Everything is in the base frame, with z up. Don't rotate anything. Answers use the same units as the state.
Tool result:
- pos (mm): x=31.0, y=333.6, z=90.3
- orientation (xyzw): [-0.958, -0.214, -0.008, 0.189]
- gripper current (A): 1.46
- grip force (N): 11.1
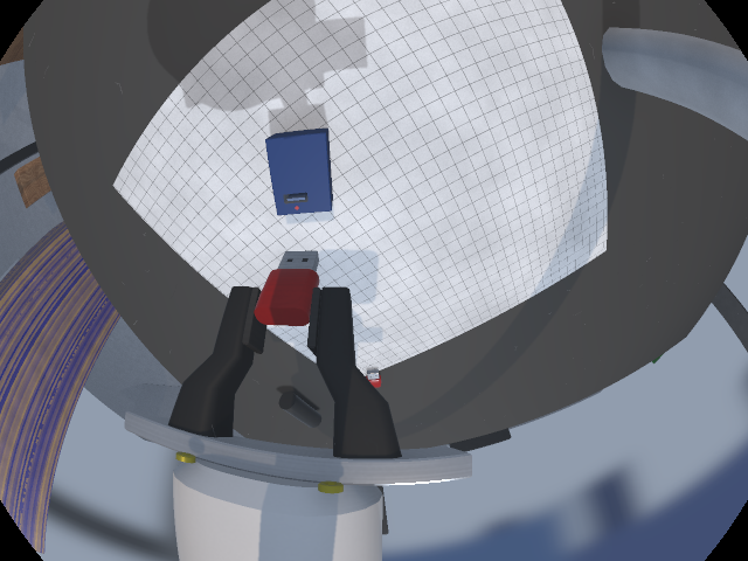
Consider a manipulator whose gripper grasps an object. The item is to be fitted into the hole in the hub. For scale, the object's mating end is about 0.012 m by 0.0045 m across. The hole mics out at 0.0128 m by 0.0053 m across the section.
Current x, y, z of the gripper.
x=31.0, y=333.6, z=90.3
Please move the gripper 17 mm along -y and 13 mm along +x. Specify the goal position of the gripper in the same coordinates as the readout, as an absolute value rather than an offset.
x=44.0, y=316.6, z=90.3
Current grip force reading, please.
11.1 N
